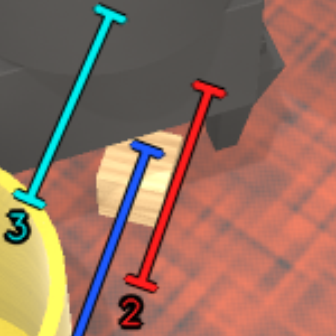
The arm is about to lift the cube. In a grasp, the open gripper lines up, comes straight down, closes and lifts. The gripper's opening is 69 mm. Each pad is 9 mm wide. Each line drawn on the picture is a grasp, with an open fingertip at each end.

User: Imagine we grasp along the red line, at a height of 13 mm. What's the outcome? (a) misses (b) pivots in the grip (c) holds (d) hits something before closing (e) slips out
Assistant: c
